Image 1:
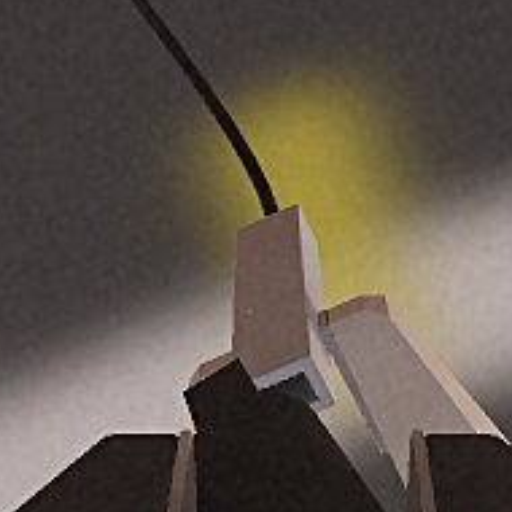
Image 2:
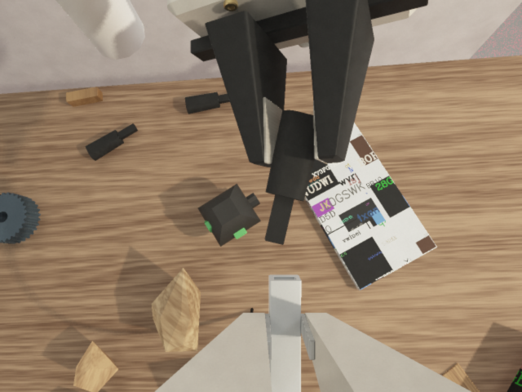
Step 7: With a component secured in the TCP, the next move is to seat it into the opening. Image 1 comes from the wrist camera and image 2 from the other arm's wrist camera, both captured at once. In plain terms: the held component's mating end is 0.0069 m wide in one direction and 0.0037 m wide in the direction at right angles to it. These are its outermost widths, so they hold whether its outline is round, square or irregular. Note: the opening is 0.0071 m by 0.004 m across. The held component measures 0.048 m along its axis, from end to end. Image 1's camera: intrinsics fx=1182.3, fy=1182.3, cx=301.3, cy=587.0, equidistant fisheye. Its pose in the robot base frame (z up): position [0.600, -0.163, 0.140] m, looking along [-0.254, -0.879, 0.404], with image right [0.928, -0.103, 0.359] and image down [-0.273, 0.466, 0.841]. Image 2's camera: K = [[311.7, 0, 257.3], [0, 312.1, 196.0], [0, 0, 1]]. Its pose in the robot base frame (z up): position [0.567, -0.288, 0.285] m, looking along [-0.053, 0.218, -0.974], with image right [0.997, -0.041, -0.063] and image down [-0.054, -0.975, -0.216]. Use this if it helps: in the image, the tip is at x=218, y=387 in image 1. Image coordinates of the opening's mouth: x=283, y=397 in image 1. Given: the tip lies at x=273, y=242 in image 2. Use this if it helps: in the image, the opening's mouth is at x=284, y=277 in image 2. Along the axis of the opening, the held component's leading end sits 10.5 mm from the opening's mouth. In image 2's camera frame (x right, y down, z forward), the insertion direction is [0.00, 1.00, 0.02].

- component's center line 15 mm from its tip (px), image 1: x=244, y=445
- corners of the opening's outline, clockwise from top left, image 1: x=248, y=396, x=303, y=372, x=318, y=399, x=263, y=422
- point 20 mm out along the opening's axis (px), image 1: x=287, y=496
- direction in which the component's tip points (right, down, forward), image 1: [-0.23, -0.51, 0.83]
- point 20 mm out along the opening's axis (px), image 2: x=284, y=219
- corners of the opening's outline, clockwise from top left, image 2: x=273, y=276, x=294, y=276, x=295, y=279, x=274, y=279
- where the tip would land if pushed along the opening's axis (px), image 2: x=273, y=270
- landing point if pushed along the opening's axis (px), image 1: x=221, y=341
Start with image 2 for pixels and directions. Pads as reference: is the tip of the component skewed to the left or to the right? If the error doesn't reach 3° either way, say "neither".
left
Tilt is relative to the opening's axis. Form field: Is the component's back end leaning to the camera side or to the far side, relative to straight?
The back end leans 3° to the far side.
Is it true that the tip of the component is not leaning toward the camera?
No
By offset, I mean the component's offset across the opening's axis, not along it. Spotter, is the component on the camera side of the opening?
No
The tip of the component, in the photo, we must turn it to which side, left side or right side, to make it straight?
right
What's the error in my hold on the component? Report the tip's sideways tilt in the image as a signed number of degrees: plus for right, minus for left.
-13°
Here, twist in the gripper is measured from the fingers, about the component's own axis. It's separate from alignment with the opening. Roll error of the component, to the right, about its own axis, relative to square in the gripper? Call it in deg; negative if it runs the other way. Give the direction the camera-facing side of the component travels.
28
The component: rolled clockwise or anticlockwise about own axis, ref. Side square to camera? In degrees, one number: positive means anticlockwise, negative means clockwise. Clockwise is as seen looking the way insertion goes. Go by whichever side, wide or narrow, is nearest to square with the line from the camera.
7
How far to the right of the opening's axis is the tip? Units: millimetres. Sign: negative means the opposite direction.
-3.8
